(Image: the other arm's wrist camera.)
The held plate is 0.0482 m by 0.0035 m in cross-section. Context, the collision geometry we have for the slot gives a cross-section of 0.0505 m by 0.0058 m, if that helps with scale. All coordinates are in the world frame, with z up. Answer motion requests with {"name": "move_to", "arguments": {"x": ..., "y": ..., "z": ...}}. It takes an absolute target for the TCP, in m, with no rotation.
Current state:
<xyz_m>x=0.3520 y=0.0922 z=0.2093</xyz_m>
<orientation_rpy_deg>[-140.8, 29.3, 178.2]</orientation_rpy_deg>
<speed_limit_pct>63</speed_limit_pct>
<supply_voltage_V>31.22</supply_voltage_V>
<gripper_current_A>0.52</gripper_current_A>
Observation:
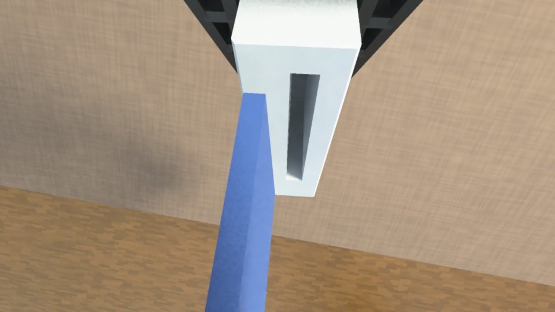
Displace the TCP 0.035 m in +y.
{"name": "move_to", "arguments": {"x": 0.3520, "y": 0.1272, "z": 0.2093}}
